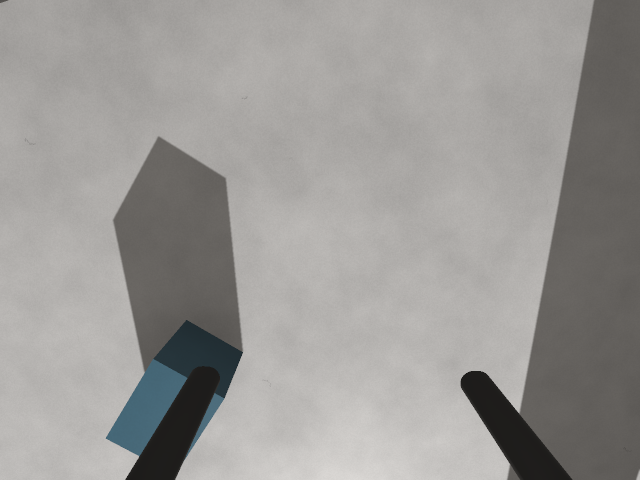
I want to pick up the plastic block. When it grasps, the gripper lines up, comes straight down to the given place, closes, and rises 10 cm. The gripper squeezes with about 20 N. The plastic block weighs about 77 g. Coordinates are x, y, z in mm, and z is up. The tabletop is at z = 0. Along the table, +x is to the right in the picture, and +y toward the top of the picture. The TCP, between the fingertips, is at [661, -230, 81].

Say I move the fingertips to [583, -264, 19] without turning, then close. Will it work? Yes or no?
Yes

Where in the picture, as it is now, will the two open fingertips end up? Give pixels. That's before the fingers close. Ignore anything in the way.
[106, 373] and [269, 376]

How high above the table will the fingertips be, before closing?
19 mm

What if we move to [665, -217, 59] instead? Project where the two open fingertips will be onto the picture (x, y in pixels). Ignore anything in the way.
[242, 320] and [452, 323]

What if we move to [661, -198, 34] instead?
[241, 260] and [428, 264]

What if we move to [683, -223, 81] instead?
[278, 357] and [517, 362]

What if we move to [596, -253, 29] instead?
[120, 364] and [293, 367]
